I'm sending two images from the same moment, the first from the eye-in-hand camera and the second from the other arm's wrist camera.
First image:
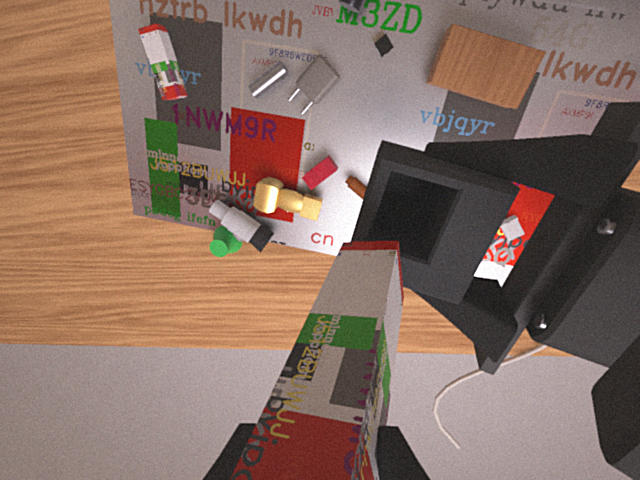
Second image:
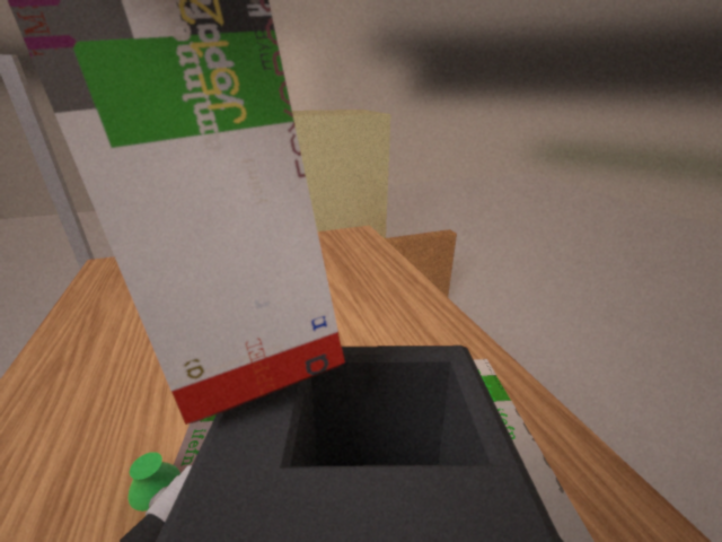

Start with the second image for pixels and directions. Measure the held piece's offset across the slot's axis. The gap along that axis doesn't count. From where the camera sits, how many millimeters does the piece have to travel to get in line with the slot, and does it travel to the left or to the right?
17.9 mm, to the right
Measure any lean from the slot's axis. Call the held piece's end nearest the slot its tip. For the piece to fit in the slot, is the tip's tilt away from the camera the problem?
No
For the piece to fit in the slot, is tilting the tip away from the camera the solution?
Yes
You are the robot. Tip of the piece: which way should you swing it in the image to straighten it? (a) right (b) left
b
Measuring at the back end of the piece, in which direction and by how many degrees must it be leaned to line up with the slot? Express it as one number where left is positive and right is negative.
-9°
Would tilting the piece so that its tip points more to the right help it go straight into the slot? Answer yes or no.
no
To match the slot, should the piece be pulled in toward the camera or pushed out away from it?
Pulled in
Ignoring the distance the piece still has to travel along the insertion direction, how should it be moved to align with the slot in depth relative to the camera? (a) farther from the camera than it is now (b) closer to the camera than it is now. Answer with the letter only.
b
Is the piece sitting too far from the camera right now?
Yes
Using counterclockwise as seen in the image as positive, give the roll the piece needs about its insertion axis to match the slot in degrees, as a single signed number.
-23
